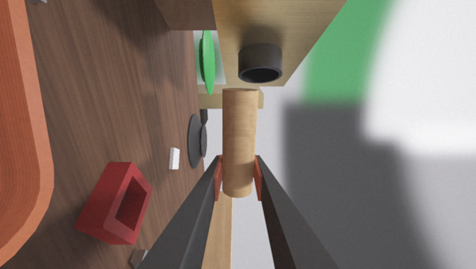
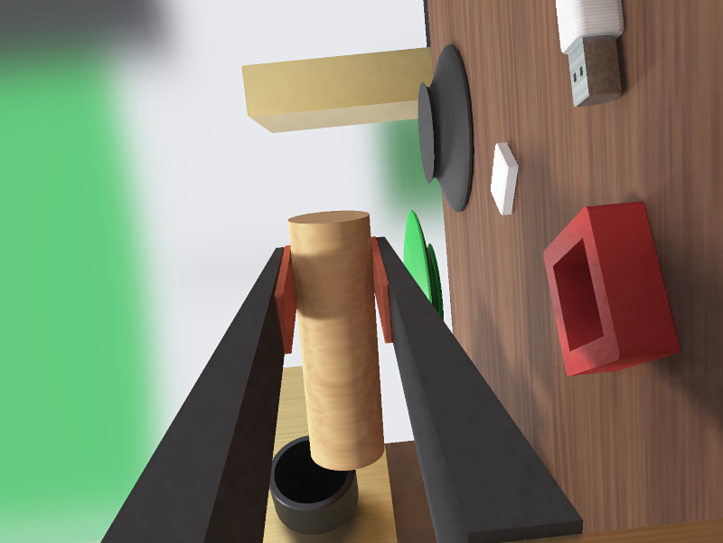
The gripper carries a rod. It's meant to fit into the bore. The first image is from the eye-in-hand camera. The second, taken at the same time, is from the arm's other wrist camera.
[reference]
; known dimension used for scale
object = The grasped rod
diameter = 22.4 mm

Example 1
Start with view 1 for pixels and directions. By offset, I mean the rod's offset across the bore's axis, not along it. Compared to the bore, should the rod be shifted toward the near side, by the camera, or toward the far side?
Toward the far side, 1.3 mm.

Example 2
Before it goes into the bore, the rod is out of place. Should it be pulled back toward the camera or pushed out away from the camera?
Pushed out

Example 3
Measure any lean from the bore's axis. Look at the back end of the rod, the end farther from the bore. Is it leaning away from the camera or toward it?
Away

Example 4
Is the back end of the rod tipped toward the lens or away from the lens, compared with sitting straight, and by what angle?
Away from the lens, 23°

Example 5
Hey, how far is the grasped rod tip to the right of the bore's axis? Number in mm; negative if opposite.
-12.1

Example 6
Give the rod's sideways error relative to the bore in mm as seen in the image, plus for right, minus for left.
-12.1 mm

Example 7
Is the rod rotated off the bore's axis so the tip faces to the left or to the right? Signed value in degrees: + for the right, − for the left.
3

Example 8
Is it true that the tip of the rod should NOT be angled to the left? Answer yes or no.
no
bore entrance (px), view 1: (260, 76)
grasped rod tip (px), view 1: (240, 89)
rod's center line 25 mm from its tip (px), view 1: (239, 128)
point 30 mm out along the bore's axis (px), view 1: (260, 123)
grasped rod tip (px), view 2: (347, 449)
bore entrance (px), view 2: (311, 469)
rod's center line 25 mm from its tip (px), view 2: (341, 373)
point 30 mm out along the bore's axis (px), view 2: (298, 405)
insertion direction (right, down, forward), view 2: [0.08, 0.80, 0.60]
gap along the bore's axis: 8.6 mm
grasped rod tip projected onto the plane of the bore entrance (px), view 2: (350, 467)
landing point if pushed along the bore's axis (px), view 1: (240, 75)
